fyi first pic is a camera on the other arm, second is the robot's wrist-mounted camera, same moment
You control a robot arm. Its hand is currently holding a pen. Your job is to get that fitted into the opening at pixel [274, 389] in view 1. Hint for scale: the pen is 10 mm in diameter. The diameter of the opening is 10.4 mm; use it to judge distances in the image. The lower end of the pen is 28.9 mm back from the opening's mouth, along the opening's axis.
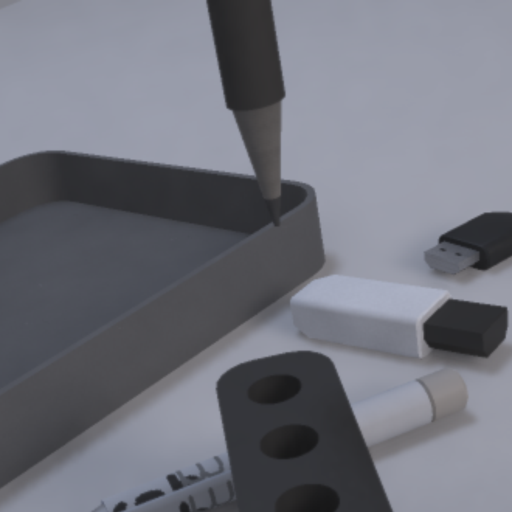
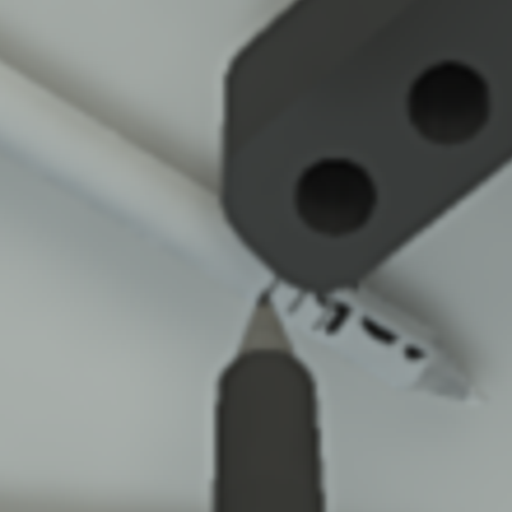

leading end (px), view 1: (277, 225)
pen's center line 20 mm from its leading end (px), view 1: (258, 113)
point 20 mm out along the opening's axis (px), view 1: (255, 293)
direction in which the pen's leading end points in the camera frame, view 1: [0.19, 0.81, 0.55]
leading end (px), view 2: (264, 295)
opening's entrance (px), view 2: (335, 197)
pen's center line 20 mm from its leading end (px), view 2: (266, 383)
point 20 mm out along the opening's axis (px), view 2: (343, 265)
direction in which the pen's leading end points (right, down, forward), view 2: [-0.10, -0.60, 0.80]
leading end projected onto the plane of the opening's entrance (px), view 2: (262, 193)
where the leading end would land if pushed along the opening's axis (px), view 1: (301, 365)
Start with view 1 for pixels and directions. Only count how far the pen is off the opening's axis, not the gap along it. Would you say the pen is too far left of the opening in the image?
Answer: No
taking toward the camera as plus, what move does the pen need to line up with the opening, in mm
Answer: +7.0 mm
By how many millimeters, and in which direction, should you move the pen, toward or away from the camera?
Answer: 7.0 mm toward the camera
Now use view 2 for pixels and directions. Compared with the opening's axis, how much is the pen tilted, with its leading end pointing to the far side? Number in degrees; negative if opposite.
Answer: 0
